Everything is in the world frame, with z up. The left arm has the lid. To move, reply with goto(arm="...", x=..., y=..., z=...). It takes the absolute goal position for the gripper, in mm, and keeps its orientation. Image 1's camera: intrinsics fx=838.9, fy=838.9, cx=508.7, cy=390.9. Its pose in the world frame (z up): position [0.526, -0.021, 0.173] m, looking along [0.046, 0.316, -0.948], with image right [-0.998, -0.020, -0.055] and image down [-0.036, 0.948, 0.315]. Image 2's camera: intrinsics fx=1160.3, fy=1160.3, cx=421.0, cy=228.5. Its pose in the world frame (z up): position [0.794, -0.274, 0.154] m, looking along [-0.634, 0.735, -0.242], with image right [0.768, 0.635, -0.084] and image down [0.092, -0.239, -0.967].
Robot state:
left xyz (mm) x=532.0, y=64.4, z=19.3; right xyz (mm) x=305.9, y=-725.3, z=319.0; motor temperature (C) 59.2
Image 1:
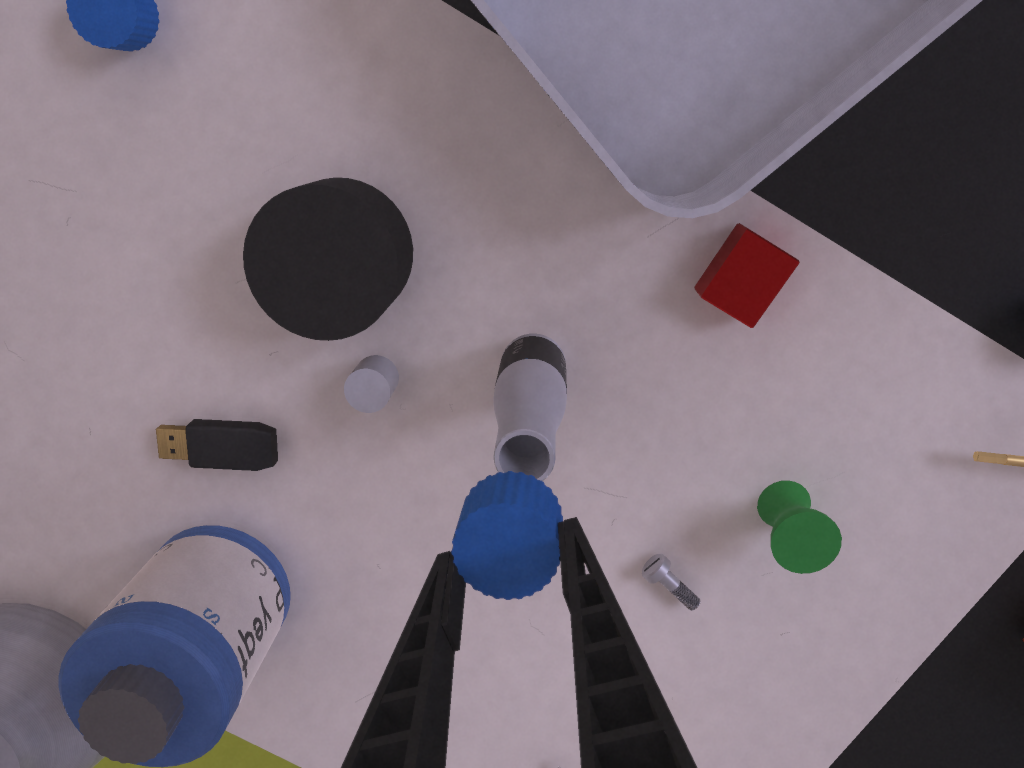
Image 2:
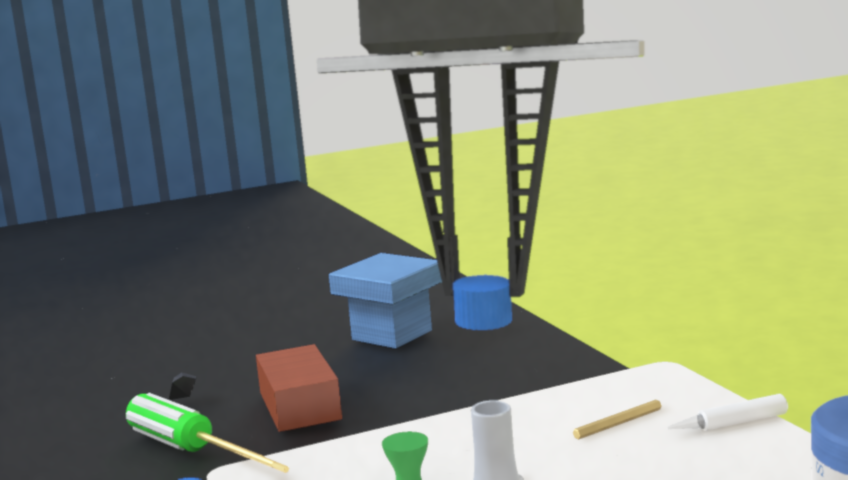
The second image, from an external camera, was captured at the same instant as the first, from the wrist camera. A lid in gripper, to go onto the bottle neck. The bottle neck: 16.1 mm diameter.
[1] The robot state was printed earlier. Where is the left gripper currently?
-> x=532.0, y=64.4, z=19.3

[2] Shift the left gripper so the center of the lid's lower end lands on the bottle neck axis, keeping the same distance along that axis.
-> goto(arm="left", x=530.7, y=66.4, z=19.3)

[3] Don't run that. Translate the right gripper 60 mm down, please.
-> goto(arm="right", x=305.9, y=-725.3, z=259.0)
